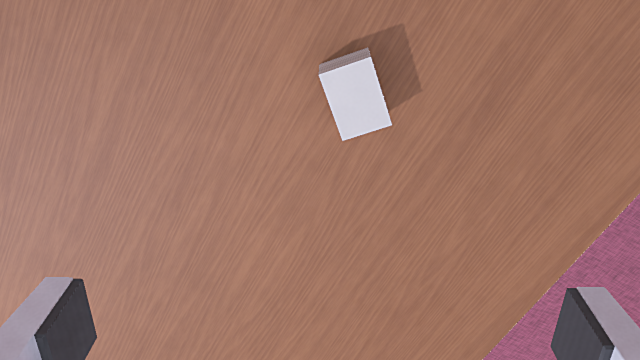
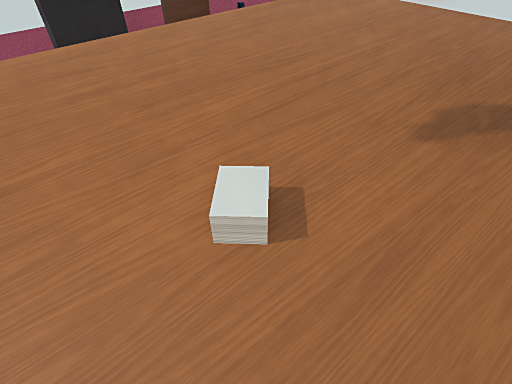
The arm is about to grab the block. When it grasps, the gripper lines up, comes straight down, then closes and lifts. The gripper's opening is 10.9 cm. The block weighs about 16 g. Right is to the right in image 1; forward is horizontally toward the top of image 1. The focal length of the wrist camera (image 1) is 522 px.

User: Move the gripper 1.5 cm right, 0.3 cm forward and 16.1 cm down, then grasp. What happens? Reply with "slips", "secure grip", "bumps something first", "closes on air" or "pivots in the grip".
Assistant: secure grip

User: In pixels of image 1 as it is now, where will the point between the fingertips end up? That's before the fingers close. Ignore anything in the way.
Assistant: [355, 90]
